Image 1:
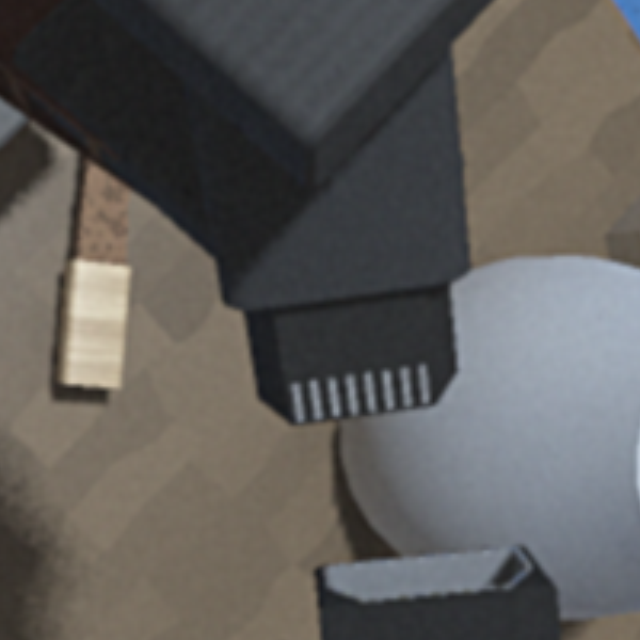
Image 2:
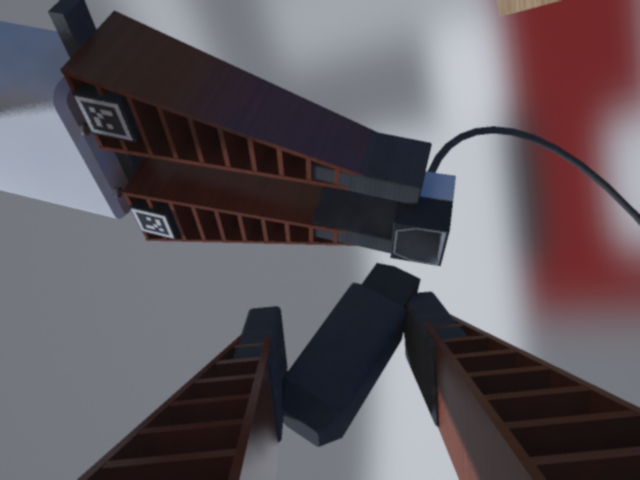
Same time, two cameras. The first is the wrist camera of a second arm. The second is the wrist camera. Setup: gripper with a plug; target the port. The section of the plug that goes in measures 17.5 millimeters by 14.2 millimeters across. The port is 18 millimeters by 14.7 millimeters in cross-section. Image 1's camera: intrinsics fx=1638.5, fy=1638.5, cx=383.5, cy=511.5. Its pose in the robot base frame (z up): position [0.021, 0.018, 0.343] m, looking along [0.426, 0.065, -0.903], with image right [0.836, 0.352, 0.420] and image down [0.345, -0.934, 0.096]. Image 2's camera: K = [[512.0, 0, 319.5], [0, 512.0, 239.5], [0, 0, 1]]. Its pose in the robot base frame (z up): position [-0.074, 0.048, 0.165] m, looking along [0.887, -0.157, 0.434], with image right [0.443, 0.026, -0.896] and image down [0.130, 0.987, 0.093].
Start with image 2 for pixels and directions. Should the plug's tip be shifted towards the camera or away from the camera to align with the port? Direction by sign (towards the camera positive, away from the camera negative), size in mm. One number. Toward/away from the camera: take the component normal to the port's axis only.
-5.2

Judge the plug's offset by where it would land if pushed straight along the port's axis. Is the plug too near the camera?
Yes

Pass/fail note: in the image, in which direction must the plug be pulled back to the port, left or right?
Right

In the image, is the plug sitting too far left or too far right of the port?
Left

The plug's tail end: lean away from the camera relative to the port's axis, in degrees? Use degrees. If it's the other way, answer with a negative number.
-3

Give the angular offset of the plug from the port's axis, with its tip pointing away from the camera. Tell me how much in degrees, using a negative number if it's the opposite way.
3

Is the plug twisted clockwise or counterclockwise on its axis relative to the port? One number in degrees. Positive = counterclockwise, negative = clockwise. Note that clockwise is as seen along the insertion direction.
0

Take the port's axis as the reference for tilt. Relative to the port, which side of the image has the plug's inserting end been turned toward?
Right

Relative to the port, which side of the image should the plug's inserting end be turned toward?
Left
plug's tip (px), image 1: [357, 380]
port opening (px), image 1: [429, 574]
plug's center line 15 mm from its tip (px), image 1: [336, 217]
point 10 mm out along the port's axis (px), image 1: [420, 467]
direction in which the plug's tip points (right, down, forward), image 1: [0.11, 0.85, 0.51]
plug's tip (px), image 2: [396, 283]
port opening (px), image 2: [418, 245]
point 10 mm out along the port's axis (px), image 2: [414, 271]
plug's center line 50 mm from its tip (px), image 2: [303, 423]
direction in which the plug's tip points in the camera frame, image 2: [0.55, -0.67, 0.50]
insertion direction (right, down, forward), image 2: [0.23, -0.80, 0.55]
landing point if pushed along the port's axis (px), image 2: [404, 234]
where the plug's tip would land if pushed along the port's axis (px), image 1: [376, 591]

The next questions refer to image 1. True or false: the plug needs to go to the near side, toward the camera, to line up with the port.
False

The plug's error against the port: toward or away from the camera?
Toward

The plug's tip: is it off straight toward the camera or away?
Away, by 20°.

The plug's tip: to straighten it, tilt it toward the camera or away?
Toward, by 20°.
